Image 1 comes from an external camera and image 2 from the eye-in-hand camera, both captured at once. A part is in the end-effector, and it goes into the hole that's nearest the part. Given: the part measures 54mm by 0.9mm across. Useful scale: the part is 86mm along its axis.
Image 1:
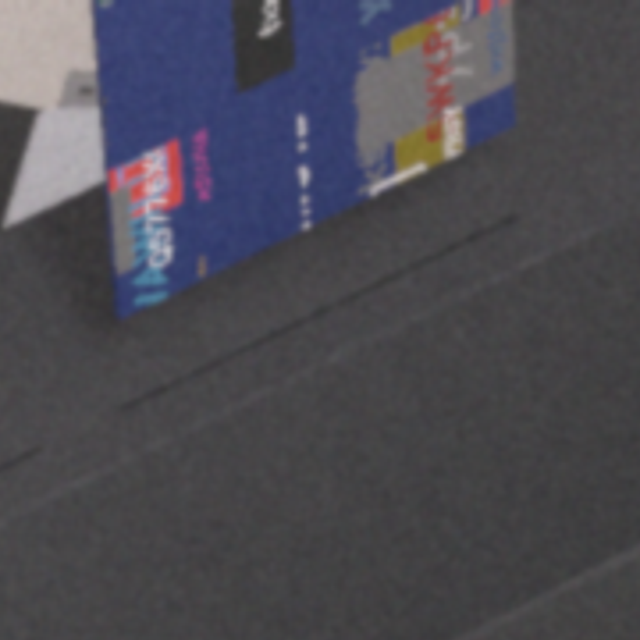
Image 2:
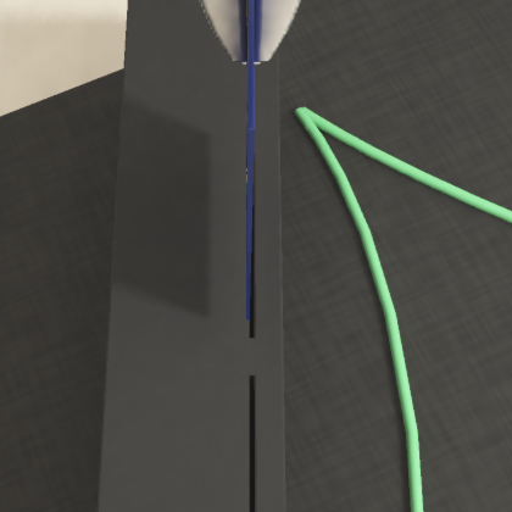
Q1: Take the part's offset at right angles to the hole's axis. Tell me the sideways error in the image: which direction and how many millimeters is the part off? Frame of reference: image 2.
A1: Left, 1.0 mm
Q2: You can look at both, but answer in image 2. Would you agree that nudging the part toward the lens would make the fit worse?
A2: No
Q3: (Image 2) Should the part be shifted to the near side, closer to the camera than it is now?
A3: Yes
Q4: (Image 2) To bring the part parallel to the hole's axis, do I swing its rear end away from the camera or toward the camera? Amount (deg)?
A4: 1° away
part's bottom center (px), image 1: (318, 220)
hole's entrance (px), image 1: (319, 309)
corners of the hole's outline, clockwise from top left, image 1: (122, 401), (502, 216), (509, 221), (130, 406)
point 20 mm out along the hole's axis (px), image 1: (311, 151)
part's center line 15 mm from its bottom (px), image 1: (312, 100)
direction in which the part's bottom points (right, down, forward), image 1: [0.12, 0.75, 0.65]
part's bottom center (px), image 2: (247, 221)
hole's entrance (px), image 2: (251, 242)
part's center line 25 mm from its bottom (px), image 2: (248, 173)
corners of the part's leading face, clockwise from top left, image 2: (246, 134), (249, 134), (249, 314), (245, 314)
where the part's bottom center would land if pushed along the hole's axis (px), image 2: (247, 237)
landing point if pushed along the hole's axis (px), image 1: (322, 301)
